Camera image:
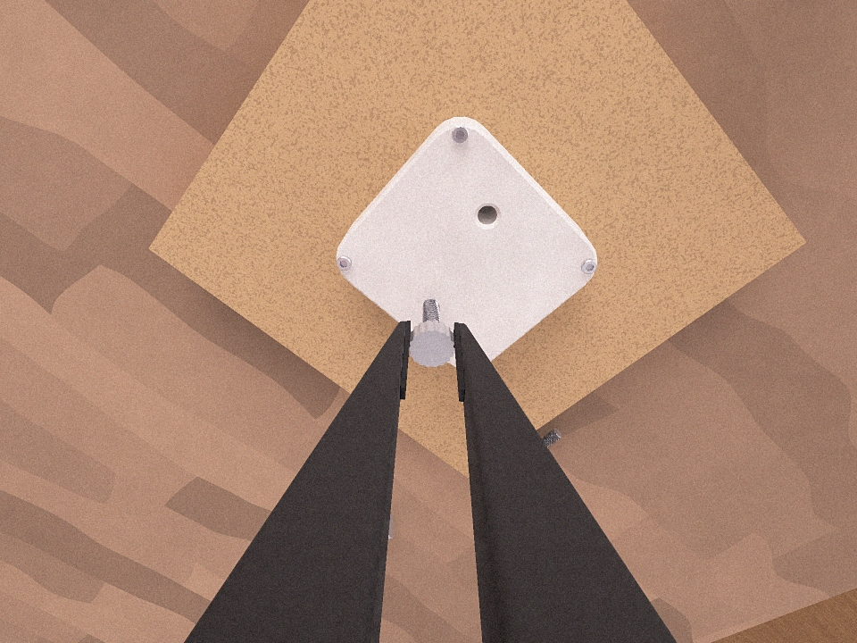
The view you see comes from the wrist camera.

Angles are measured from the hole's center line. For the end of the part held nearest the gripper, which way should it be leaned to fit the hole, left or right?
left
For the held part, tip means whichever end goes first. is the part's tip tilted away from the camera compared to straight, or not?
no
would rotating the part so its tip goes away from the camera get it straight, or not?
yes
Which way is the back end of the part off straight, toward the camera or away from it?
Away from the camera, by 4°.
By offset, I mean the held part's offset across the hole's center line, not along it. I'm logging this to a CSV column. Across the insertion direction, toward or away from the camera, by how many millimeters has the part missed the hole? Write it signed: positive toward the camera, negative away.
-30.6
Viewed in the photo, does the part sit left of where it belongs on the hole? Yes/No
Yes
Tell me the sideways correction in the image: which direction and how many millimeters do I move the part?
Right, 19.5 mm
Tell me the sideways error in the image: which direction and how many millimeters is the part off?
Left, 19.5 mm
